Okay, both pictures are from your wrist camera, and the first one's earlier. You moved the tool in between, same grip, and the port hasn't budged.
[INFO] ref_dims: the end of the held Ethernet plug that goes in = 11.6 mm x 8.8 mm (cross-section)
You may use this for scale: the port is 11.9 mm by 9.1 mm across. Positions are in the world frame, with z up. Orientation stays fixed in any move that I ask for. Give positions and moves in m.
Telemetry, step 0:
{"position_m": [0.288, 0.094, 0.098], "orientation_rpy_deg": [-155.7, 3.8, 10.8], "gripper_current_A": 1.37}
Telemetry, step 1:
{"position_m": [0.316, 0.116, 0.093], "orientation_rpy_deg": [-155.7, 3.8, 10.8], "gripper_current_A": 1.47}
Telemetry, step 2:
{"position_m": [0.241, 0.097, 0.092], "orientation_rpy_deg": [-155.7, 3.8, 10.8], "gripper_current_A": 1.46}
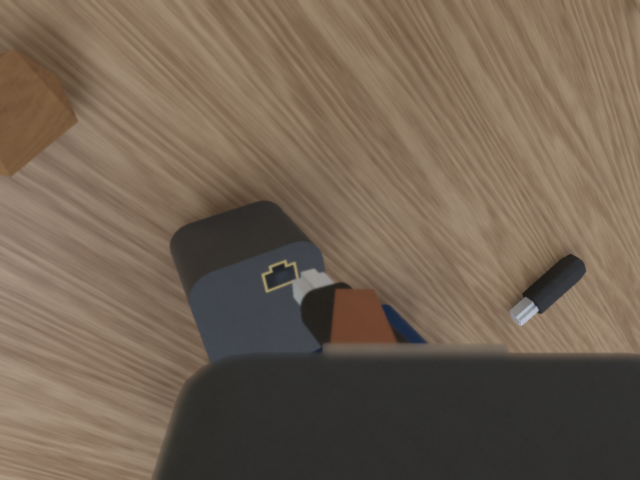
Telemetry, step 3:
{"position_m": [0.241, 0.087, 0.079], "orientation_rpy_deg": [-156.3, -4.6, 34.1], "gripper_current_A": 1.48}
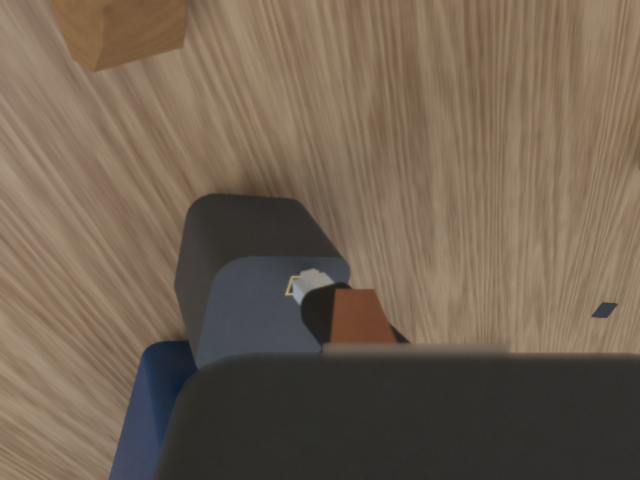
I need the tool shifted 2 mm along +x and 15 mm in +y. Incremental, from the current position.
[0.002, 0.015, 0.000]

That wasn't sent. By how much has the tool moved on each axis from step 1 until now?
[-0.075, -0.029, -0.014]
